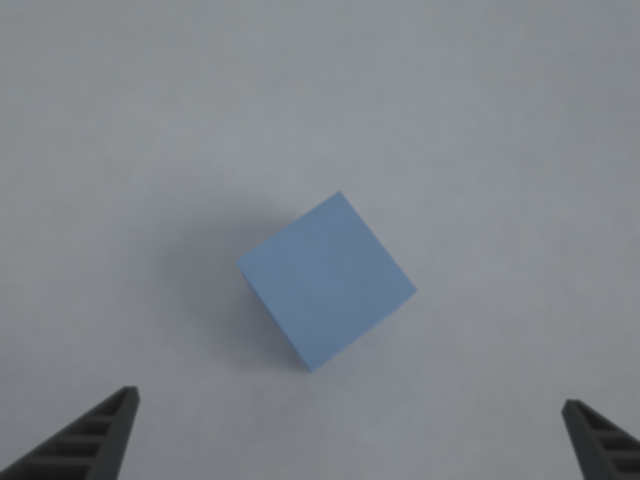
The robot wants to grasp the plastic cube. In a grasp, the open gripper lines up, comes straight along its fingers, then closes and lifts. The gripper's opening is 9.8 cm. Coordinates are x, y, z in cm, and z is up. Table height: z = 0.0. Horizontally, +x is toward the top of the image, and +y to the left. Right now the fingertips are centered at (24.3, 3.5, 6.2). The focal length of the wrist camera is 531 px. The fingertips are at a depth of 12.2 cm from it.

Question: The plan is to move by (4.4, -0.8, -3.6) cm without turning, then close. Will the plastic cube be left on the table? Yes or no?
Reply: No

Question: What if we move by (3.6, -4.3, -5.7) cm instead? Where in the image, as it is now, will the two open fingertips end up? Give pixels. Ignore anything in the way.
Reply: (321, 286) and (598, 295)
